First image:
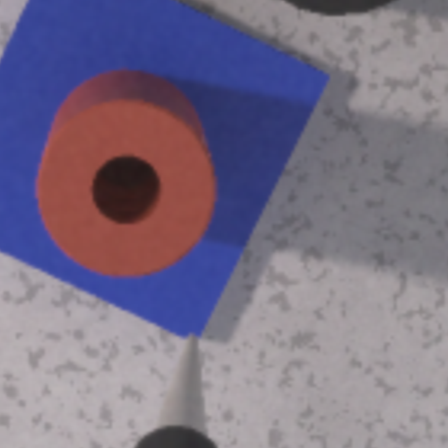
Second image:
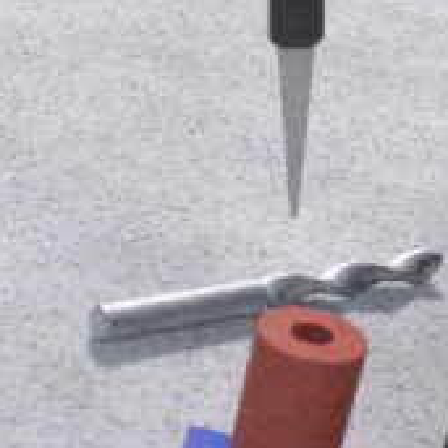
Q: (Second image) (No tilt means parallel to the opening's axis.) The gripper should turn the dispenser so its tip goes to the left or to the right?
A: So the tip goes to the left.
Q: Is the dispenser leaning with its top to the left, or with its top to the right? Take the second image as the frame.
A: Top to the left
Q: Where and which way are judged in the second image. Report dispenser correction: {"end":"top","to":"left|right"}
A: {"end":"top","to":"right"}
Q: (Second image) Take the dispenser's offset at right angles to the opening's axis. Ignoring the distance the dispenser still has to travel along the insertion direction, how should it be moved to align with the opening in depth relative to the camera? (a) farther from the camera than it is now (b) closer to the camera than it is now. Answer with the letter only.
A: a
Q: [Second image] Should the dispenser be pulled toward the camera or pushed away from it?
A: pushed
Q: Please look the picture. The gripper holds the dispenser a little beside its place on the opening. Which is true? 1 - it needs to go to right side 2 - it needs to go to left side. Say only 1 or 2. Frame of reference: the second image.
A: 1
